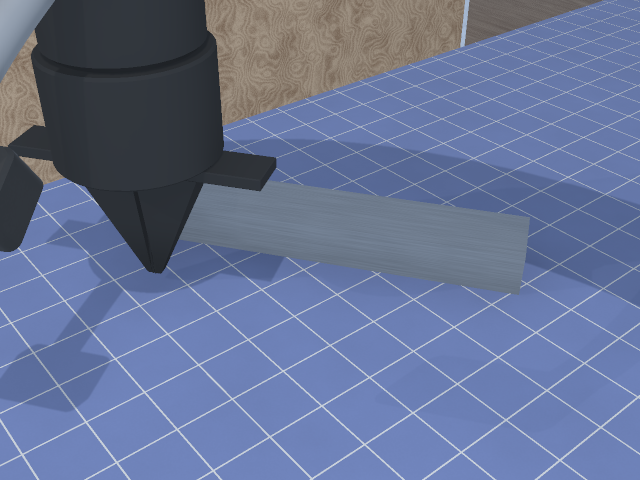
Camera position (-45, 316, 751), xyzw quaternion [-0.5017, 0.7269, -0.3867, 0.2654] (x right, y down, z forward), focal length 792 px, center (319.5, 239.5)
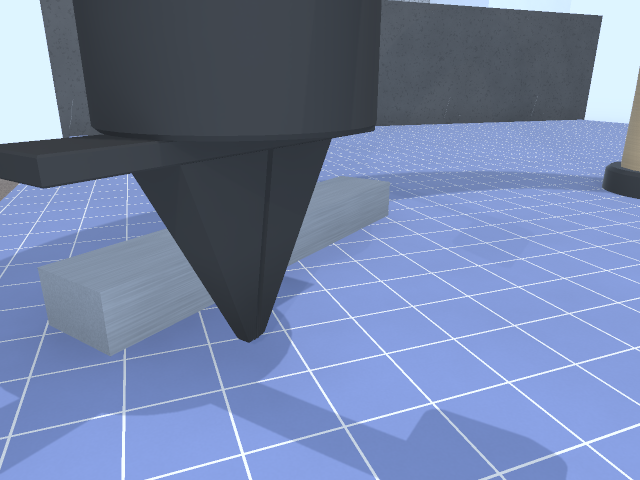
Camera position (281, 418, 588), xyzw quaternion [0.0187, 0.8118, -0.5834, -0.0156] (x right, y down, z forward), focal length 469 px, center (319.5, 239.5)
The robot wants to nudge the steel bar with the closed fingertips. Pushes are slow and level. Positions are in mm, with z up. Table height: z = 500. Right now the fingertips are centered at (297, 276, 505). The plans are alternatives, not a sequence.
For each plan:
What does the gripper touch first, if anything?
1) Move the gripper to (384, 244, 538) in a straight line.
The steel bar
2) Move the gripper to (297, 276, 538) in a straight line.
Nothing
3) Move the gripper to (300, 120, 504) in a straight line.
The steel bar
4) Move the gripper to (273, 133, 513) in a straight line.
The steel bar
